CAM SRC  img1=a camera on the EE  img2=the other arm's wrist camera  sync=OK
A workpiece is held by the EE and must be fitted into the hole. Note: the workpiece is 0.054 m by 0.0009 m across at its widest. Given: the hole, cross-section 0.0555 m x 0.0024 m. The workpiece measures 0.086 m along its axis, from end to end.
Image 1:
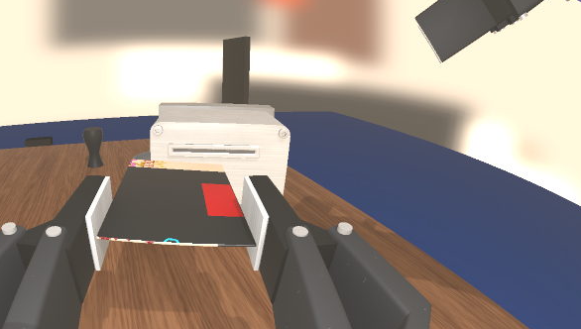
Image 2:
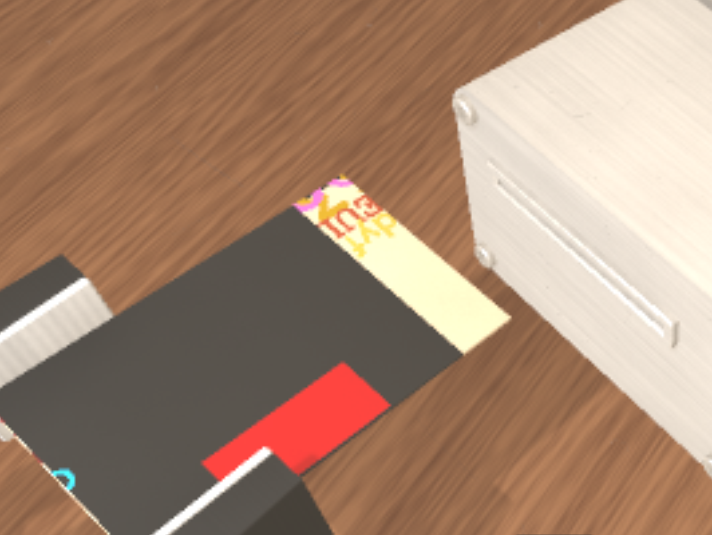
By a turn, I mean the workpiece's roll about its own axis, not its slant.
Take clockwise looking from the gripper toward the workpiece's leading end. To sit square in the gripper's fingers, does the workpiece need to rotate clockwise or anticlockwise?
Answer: anticlockwise
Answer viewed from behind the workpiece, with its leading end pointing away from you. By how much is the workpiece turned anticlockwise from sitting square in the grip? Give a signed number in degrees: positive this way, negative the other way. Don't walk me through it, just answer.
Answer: -4
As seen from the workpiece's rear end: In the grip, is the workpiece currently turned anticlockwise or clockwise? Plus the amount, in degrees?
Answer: 4° clockwise
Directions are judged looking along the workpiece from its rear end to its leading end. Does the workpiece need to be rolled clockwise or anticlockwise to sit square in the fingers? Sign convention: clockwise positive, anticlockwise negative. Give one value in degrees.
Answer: -4
